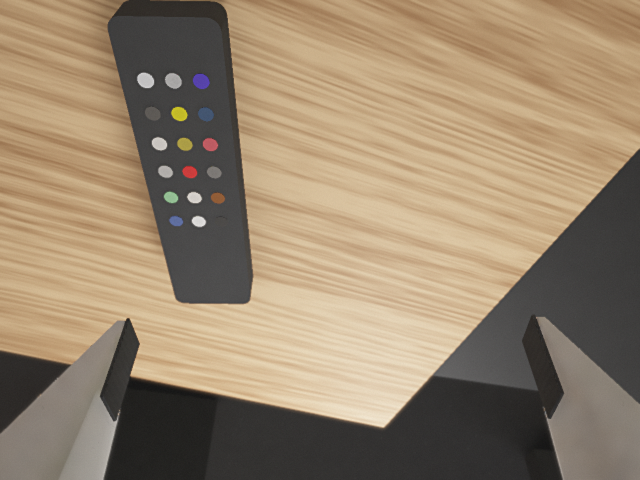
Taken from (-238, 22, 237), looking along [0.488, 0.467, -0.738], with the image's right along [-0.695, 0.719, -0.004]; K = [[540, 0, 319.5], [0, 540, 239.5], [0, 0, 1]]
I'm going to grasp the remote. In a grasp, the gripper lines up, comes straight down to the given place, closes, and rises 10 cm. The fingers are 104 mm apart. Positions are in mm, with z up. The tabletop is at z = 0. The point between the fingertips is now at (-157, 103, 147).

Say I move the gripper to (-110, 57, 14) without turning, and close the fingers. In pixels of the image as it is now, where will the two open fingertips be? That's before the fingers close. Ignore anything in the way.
(65, 96) and (295, 93)

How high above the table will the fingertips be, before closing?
14 mm

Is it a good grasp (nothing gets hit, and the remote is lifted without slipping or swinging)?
Yes.

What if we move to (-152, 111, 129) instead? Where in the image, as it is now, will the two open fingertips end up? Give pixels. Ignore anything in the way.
(163, 300) and (507, 296)

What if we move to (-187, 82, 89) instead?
(174, 99) and (521, 94)
